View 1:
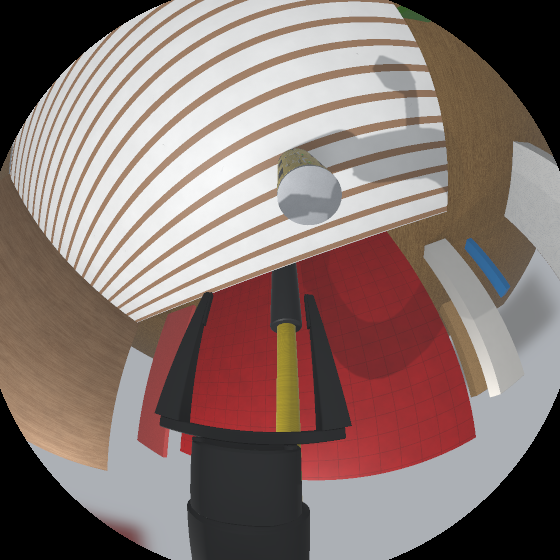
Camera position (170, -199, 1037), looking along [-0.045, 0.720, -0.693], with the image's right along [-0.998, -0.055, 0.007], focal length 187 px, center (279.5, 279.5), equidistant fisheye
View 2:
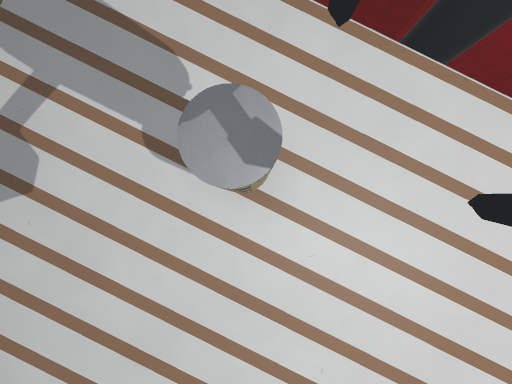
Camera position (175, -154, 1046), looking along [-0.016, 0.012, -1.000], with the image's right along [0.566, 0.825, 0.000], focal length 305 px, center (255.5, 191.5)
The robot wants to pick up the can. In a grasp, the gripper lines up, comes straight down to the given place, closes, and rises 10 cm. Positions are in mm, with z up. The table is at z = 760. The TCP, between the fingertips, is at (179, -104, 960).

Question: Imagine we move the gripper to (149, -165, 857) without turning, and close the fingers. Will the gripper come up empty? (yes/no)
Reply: yes
